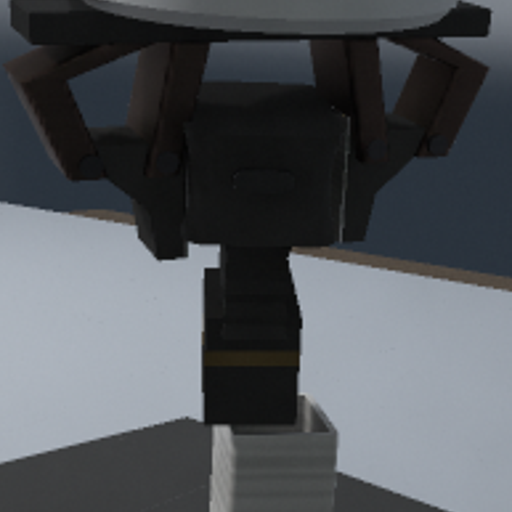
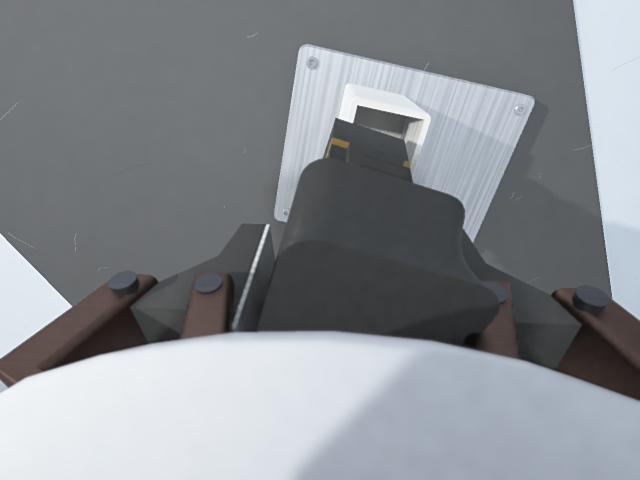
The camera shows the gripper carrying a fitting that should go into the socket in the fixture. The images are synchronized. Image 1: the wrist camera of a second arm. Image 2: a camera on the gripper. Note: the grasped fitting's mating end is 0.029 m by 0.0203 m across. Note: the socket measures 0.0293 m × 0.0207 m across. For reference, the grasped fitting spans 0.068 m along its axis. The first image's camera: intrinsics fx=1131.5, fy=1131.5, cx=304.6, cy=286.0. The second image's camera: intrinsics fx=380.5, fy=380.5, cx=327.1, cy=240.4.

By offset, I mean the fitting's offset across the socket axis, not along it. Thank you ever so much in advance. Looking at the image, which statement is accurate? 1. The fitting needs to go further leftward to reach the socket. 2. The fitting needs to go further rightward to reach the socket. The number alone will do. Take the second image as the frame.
2
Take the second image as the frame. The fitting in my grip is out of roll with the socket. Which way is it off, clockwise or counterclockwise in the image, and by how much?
Clockwise, by 5.4°.
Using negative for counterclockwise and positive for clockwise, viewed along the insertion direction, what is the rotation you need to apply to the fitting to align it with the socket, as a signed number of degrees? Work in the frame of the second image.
-5.4°
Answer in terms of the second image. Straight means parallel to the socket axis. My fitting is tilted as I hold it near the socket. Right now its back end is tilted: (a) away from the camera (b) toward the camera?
a
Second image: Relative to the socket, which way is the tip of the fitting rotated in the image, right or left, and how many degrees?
Right, 7.6 degrees
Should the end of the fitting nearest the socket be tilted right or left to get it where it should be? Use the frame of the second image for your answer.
left
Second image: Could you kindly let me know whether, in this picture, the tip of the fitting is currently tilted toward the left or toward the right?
The tip is tilted toward the right.
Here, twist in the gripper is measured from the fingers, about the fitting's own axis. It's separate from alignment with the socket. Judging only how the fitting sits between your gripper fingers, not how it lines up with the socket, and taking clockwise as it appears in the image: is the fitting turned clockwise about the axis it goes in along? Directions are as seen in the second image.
Yes
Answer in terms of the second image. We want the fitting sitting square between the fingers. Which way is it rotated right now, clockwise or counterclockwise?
Right now it's rotated clockwise, by 18.4°.
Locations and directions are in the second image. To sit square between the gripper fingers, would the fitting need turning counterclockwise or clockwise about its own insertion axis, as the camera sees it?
Counterclockwise
